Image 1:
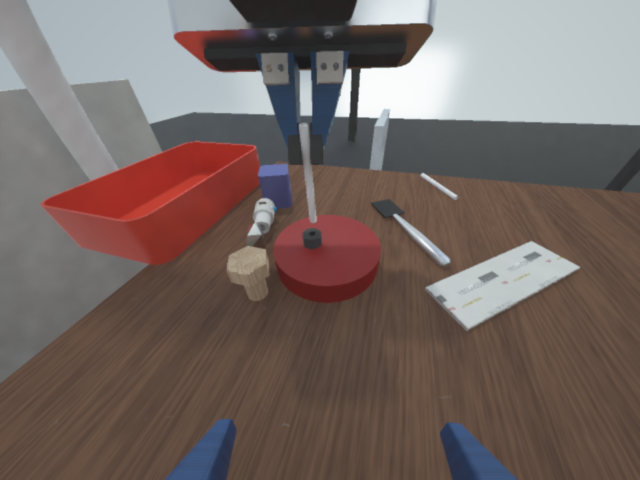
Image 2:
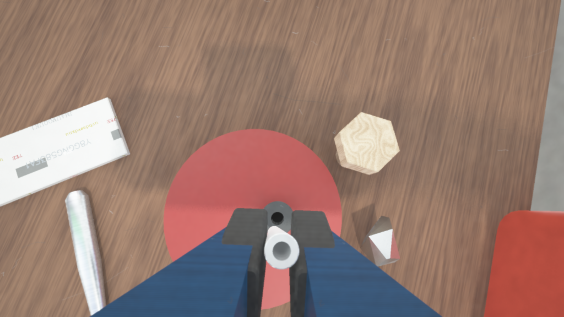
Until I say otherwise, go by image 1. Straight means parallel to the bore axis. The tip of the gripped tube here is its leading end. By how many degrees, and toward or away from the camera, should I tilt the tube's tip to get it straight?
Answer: 4 degrees, toward the camera.

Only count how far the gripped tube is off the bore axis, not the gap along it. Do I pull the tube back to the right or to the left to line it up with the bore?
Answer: left

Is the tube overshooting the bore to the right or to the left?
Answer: right

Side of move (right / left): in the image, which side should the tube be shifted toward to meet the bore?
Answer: Left

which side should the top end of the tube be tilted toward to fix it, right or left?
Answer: right

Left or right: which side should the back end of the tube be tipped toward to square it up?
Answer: Right

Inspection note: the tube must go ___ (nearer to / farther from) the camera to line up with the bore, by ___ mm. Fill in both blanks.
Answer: Nearer to, 6.5 mm
